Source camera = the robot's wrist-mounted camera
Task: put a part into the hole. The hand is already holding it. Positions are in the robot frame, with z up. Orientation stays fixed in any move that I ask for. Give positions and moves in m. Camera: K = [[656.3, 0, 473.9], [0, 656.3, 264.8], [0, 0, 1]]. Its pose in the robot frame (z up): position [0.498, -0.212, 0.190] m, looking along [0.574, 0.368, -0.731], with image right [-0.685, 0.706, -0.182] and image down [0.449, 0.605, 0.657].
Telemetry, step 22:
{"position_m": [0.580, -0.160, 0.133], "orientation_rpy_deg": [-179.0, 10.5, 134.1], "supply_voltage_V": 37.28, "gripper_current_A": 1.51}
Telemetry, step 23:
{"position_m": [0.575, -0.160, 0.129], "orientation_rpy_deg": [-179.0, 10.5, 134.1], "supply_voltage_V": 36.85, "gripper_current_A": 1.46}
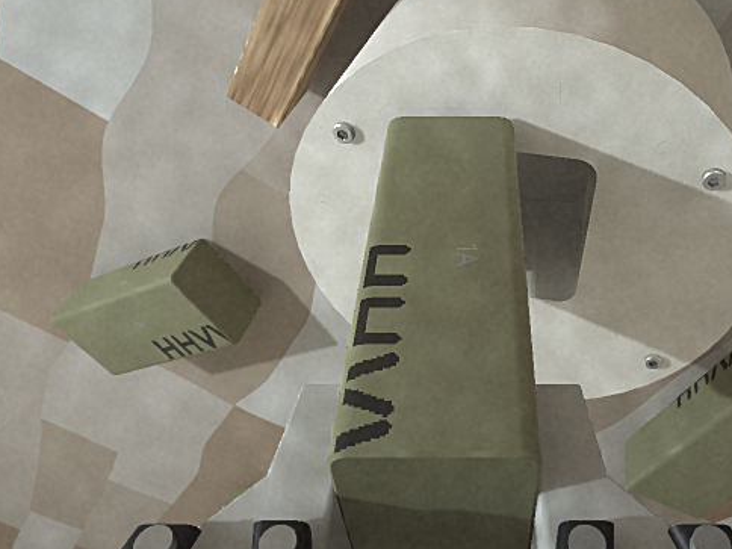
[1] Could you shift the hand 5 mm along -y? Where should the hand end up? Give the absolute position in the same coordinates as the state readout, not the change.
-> [0.575, -0.165, 0.129]
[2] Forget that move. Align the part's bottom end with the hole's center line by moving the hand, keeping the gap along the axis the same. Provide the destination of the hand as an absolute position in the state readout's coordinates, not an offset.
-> [0.571, -0.140, 0.129]
